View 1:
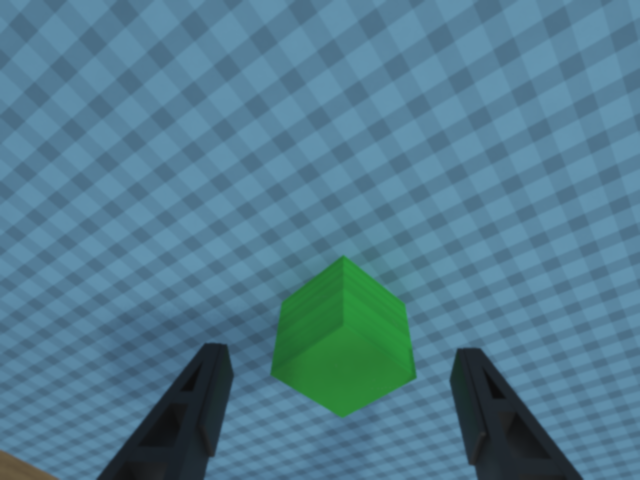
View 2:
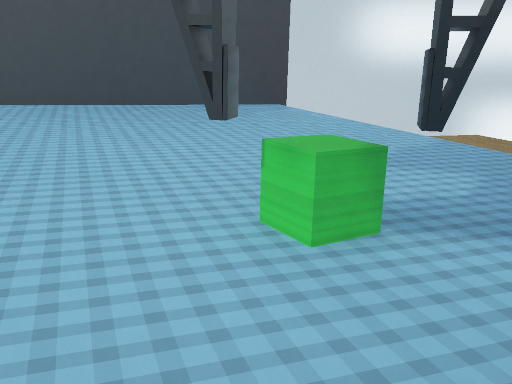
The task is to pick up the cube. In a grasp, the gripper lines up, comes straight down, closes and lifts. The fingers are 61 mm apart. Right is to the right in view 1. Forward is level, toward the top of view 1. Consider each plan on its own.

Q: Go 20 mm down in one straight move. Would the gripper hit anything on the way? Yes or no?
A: No

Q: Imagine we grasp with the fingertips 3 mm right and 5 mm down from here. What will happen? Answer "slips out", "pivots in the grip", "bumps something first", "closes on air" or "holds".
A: closes on air

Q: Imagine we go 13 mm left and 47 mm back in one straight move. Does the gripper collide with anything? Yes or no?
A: No

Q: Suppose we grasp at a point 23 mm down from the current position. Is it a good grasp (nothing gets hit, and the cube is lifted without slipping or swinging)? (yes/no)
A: no

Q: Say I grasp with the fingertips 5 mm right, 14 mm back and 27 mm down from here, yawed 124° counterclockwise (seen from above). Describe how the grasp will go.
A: It's held firmly, and lifts cleanly.

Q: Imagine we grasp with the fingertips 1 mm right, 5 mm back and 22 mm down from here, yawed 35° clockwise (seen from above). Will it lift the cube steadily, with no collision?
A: Yes.
